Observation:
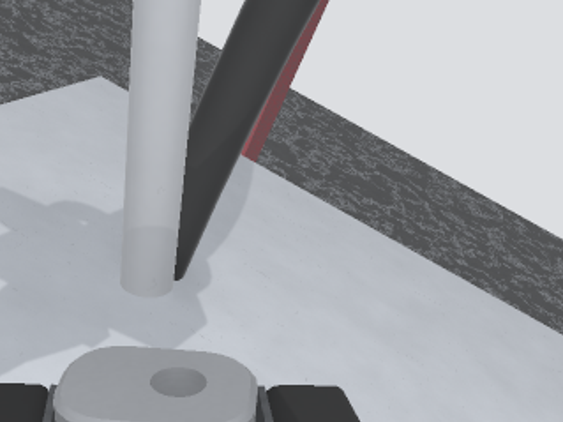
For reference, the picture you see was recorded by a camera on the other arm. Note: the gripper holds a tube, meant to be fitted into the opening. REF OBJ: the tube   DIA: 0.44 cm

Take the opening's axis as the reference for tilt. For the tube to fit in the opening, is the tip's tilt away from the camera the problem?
Yes
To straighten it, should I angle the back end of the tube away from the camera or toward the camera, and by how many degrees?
Away from the camera, 5 degrees
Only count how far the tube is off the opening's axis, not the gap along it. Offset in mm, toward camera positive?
-1.7 mm
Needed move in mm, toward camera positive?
1.7 mm
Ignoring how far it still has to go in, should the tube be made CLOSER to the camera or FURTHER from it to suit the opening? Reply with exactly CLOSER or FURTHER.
CLOSER
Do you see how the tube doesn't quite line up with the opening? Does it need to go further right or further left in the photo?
It needs to go further right.
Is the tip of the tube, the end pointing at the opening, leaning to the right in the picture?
No
